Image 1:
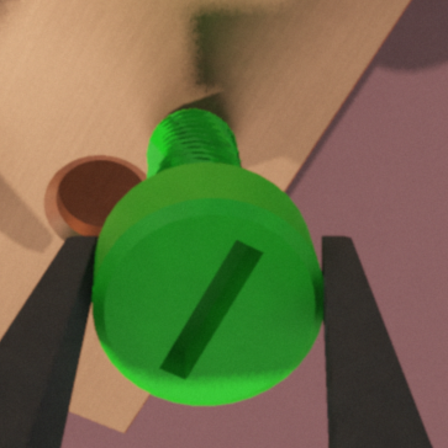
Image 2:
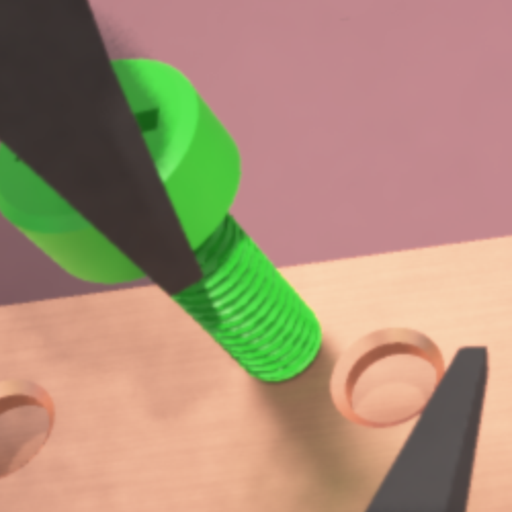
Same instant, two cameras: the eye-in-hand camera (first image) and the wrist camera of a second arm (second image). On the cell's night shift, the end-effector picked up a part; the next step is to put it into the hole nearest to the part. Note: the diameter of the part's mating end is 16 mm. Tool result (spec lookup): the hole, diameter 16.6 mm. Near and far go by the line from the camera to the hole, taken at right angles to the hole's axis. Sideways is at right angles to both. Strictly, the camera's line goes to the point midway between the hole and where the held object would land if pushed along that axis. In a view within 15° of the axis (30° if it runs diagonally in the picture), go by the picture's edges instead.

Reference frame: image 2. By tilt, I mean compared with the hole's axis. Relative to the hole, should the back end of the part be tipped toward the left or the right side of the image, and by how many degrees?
Toward the right side, 7 degrees

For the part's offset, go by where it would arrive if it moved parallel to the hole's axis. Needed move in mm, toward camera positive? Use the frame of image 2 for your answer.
15.7 mm

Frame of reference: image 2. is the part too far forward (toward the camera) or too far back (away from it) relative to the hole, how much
too far back, 15.7 mm

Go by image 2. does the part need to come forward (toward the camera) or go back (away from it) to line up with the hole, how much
forward, 15.7 mm

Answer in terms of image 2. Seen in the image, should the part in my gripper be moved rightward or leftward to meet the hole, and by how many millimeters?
Rightward, 13.1 mm

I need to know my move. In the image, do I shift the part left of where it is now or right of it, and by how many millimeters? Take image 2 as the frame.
Right of it, 13.1 mm
